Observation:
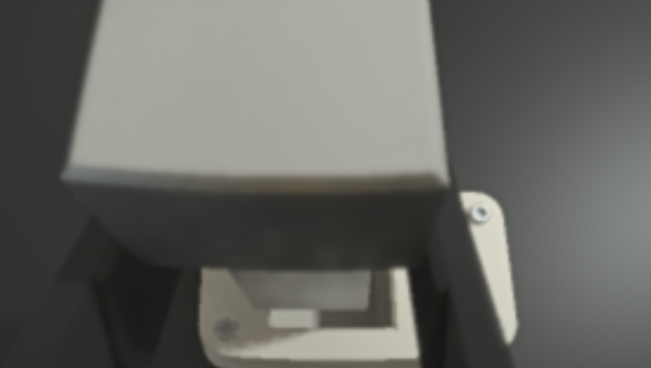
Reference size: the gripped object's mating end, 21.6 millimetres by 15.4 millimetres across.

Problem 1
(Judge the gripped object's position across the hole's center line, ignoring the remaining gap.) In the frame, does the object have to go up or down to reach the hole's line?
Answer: It has to go down in the frame.
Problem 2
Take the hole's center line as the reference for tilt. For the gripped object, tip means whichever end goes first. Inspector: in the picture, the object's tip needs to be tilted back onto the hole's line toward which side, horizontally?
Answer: Left
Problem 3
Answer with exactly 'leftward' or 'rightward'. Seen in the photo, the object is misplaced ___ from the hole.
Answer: leftward
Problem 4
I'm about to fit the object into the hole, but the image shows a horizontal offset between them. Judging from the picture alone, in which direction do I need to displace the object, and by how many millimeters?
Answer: Right, 4.9 mm.
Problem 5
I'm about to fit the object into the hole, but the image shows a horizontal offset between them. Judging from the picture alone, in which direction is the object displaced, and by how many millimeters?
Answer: Left, 4.9 mm.
